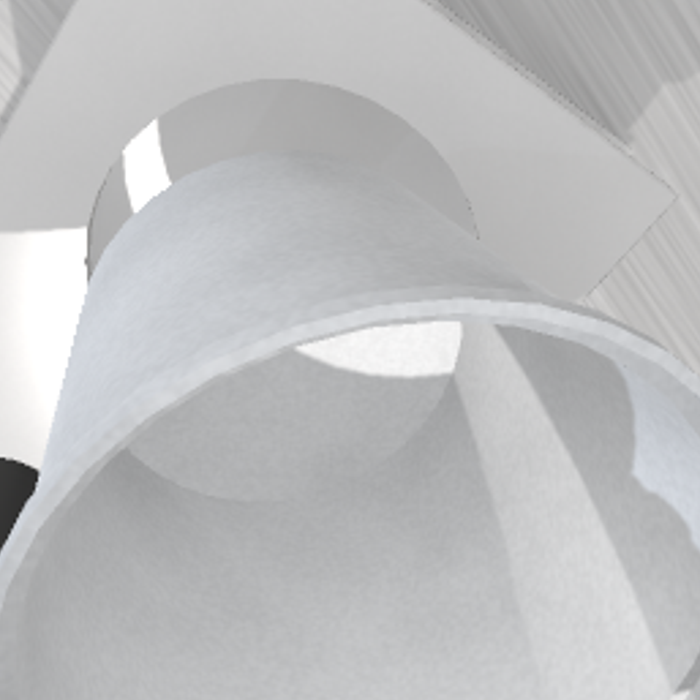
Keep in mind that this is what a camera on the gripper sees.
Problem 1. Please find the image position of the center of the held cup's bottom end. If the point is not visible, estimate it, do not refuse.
[279, 342]

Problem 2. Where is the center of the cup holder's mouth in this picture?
[282, 279]

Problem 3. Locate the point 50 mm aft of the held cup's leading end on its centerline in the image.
[390, 643]

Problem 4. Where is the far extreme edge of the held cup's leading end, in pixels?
[258, 502]

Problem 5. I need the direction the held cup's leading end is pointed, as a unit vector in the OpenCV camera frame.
[-0.19, -0.46, 0.87]

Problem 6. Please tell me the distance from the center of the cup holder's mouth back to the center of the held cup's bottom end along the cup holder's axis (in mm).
13.0 mm

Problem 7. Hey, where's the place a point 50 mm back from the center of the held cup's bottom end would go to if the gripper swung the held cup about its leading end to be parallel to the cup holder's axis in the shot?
[241, 640]

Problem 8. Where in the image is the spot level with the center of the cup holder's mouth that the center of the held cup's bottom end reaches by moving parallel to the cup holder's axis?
[285, 299]

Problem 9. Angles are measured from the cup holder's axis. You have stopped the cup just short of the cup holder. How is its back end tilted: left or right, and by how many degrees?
Right, 13°

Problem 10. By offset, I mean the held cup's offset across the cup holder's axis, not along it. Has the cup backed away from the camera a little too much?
Yes

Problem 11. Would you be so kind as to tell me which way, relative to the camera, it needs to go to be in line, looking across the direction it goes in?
Toward the camera

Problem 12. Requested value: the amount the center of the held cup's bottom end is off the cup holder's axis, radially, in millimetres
2.9 mm

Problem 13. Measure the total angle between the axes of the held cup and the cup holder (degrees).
13 degrees
